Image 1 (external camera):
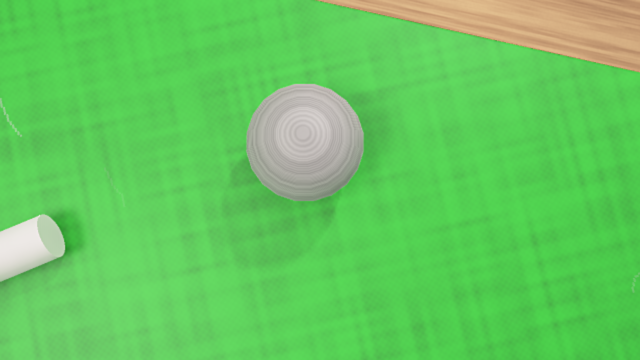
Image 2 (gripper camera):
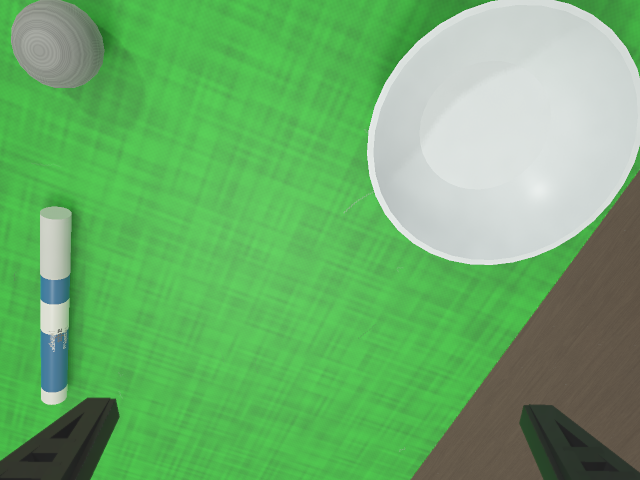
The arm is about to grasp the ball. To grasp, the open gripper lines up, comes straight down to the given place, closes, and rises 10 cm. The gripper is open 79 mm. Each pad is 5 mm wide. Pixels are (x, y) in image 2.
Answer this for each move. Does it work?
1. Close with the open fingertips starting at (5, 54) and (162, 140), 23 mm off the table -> No.
